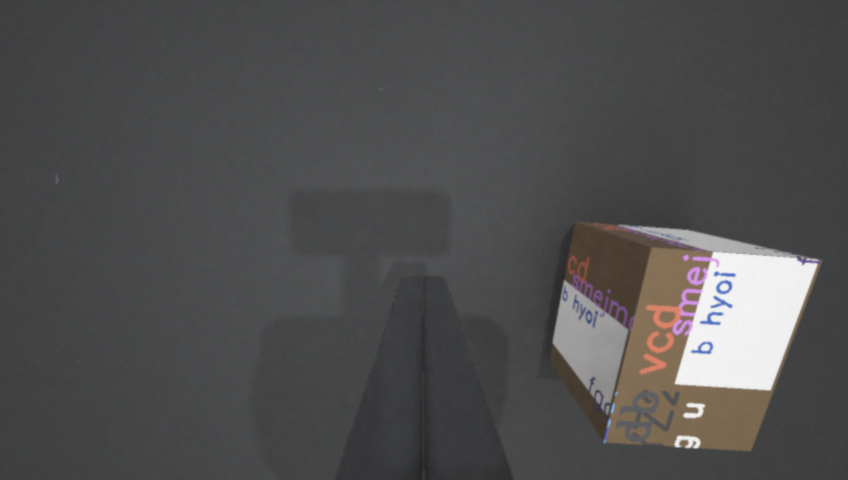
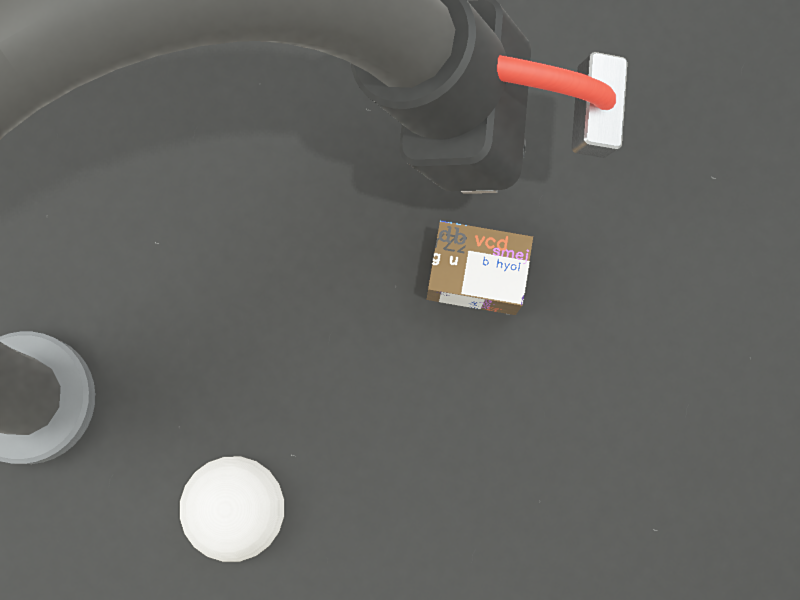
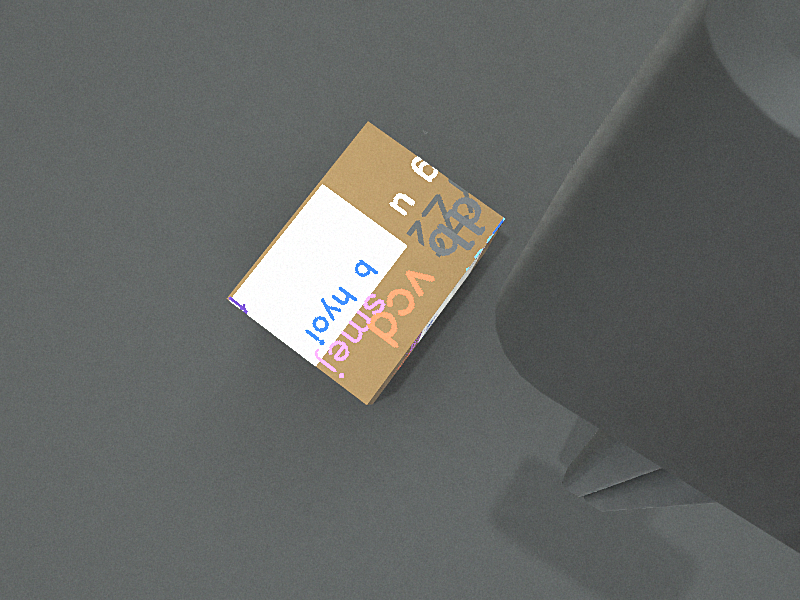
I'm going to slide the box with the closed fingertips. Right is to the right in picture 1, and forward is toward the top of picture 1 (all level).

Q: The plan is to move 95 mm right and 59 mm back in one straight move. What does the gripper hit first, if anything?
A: The box

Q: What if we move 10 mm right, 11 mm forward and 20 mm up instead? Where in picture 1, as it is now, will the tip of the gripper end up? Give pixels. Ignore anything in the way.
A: (465, 268)
